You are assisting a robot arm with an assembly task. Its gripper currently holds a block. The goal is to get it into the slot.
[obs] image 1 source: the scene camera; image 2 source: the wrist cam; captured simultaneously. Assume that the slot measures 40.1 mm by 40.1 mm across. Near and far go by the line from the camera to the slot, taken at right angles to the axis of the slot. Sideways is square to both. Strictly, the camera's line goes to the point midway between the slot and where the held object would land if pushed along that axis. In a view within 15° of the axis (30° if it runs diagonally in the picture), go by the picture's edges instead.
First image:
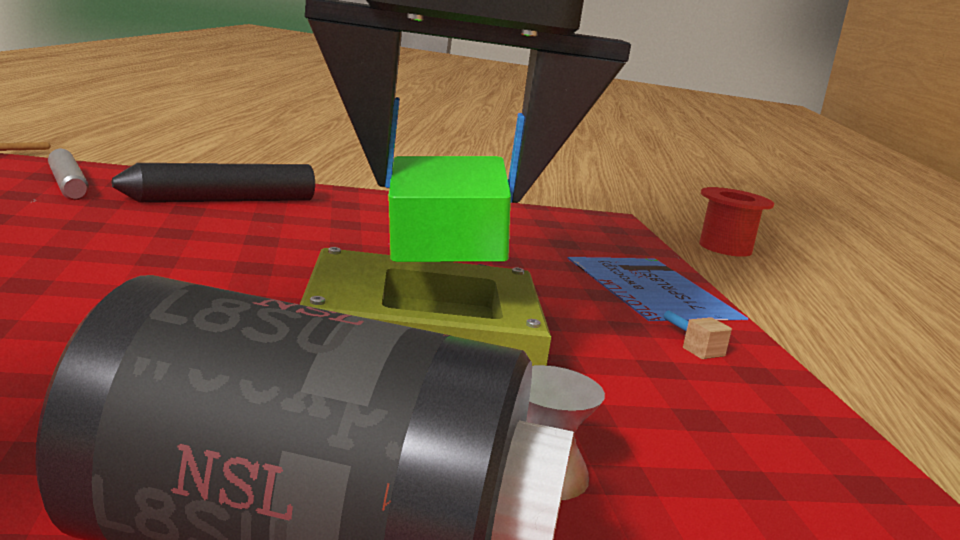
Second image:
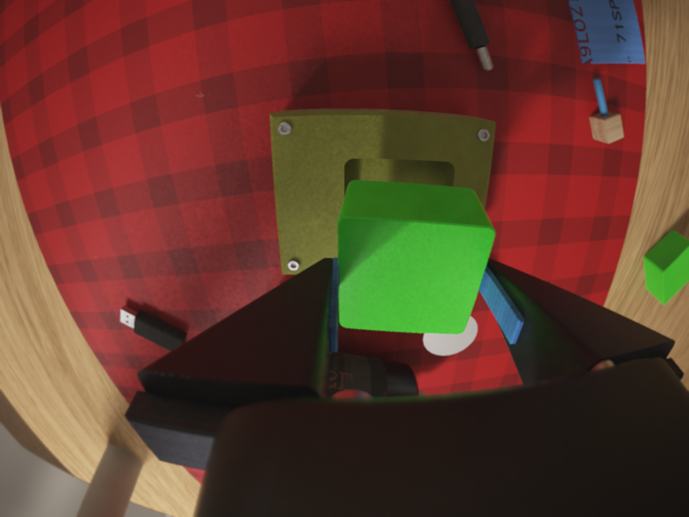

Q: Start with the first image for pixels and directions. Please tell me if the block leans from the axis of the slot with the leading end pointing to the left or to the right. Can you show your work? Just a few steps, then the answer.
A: Leading end at [449, 237]
20 mm back along its center line: [449, 181]
If it were straight, that would be at [456, 179]
The difference has a component of 7.0 px to the left
At about 3.04 px/mm, that's 7.0 / 3.04 = 2.3 mm
Its back end leans asin(2.3 / 20) = 7° that way, so its leading end points to the right
So: right
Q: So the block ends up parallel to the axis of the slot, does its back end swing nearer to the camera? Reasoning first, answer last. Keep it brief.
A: Leading end at [449, 237]
20 mm back along its center line: [449, 181]
If it were straight, that would be at [456, 179]
The difference has a component of 2.0 px nearer to the camera
At about 0.67 px/mm, that's 2.0 / 0.67 = 3.0 mm
Its back end leans asin(3.0 / 20) = 9° that way, so its leading end points further from the camera
So: no
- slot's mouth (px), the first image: [442, 292]
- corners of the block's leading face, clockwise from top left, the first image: [395, 215], [501, 215], [509, 262], [390, 262]
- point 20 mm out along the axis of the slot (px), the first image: [449, 237]
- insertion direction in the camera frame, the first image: [-0.14, 0.94, 0.31]
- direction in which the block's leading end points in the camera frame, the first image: [-0.02, 0.89, 0.45]
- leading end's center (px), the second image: [407, 238]
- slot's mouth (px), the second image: [398, 212]
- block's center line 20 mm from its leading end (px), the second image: [410, 279]
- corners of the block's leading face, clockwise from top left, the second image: [347, 179], [476, 188], [454, 287], [348, 280]
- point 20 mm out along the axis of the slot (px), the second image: [407, 234]
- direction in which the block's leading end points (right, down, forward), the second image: [0.12, -0.59, 0.80]
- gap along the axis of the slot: 20.3 mm
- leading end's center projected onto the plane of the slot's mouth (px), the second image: [398, 215]
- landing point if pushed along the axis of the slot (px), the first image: [441, 293]
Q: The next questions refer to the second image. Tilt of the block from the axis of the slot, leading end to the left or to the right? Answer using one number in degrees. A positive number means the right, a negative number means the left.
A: 10
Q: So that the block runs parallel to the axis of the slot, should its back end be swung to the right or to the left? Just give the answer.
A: right
